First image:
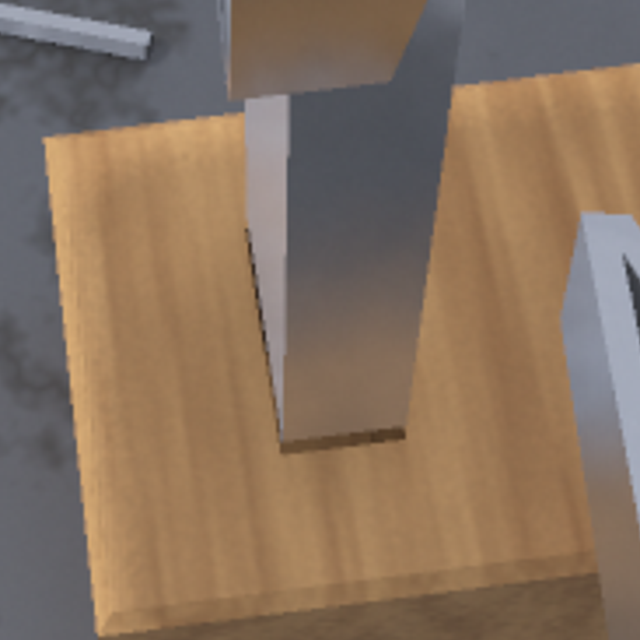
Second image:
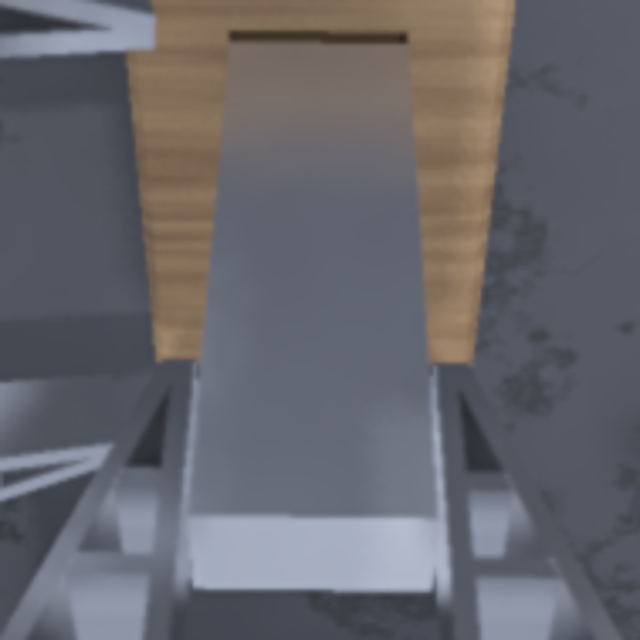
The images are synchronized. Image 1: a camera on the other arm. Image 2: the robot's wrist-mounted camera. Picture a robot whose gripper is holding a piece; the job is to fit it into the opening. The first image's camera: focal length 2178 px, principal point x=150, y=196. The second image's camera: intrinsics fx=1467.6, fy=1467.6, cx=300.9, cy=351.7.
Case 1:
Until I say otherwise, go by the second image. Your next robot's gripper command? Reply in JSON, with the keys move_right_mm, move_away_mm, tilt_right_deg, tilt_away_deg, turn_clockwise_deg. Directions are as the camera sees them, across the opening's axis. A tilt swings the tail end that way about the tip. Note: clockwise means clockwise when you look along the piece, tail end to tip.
{"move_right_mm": 0.0, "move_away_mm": 0.0, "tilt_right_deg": 0, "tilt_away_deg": 0, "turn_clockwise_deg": 0}
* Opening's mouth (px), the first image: x=323, y=330
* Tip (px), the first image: x=324, y=317
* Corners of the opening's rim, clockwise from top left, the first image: x=245, y=228, x=363, y=213, x=406, y=439, x=280, y=455
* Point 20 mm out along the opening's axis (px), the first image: x=329, y=219
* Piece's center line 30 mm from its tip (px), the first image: x=333, y=138
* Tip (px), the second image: x=318, y=79
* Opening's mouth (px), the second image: x=318, y=68
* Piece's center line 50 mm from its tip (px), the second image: x=315, y=358
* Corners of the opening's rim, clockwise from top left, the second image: x=229, y=30, x=408, y=32, x=403, y=104, x=231, y=102
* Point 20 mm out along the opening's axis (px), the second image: x=317, y=164
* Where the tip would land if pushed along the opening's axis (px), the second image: x=318, y=68
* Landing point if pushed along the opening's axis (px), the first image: x=323, y=330
